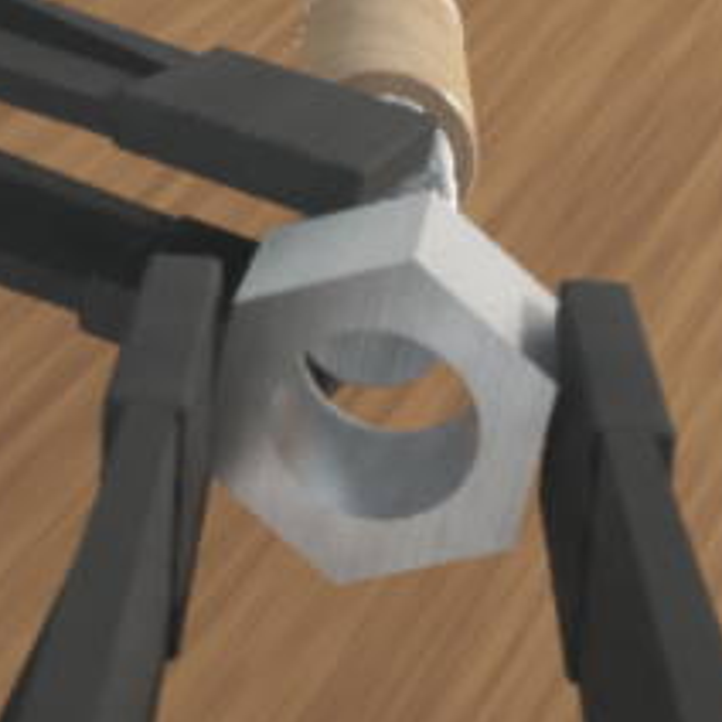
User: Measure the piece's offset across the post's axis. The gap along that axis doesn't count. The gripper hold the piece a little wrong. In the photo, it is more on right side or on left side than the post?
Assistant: Right side

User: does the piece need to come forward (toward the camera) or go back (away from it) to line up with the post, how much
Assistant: forward, 1 mm

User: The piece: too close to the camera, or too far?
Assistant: Too far

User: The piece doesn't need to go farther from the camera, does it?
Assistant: No, it doesn't.

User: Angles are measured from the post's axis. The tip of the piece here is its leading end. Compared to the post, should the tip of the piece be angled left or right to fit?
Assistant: Left.

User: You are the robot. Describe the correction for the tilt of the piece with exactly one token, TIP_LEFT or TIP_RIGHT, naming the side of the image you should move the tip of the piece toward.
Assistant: TIP_LEFT
